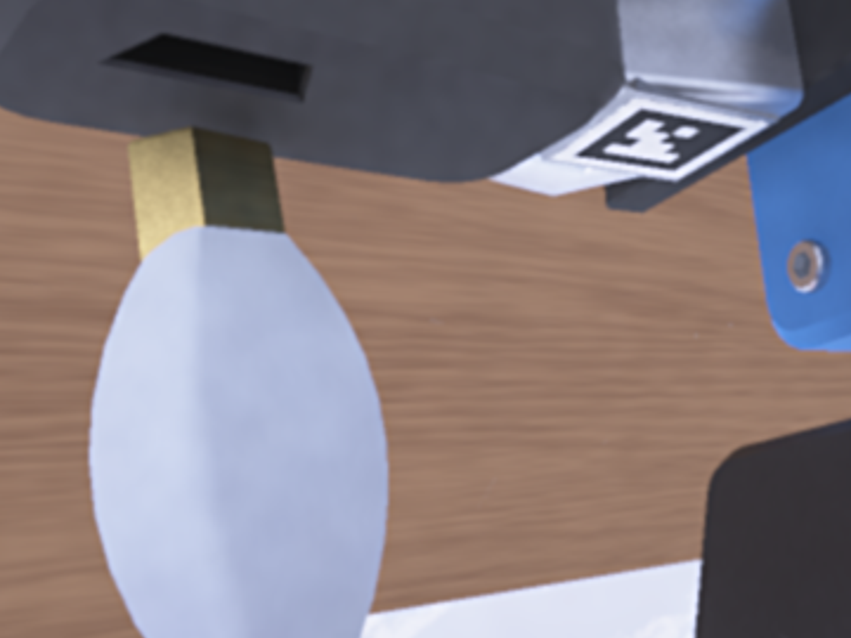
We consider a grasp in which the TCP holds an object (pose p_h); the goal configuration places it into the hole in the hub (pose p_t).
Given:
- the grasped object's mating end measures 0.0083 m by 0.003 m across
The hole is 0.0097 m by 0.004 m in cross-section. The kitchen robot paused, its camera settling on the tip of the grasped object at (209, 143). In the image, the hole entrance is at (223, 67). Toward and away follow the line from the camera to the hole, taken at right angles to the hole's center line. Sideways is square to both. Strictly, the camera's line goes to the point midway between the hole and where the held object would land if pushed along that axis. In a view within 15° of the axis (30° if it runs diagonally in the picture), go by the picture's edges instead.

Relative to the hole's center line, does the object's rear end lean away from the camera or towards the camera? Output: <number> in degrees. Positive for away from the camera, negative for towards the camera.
3
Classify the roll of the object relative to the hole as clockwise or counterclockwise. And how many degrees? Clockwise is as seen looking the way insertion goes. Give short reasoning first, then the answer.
Across its leading end, its midline runs from (186, 151) to (232, 134)
Matched to the hole, that would run from (199, 152) to (220, 133)
So it's rolled about 28° clockwise
=> 28 deg clockwise
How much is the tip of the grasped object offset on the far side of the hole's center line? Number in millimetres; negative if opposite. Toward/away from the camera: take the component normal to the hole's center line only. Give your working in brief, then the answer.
Leading end at (209, 143), hole at (223, 67)
Gap along the axis ≈ 1.8 mm
Pushed straight in, it lands at (211, 113)
Its miss has a component of 46.0 px away from the camera
Scale that way ≈ 7.88 px/mm
Offset = 46.0 / 7.88 = 5.8 mm
=> 5.8
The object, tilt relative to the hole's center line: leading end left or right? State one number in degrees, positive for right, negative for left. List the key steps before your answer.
Leading end at (209, 143)
20 mm back along its center line: (264, 523)
If it were straight, that would be at (179, 539)
The difference has a component of 85.3 px right
At about 22.95 px/mm, that's 85.3 / 22.95 = 3.7 mm
Its rear end leans asin(3.7 / 20) = 11° that way, so its leading end points left
=> -11
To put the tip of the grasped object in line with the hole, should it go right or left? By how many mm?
0.4 mm right
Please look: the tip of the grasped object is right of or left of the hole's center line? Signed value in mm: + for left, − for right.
0.4
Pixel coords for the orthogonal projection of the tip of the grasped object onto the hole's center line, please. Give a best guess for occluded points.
(221, 99)
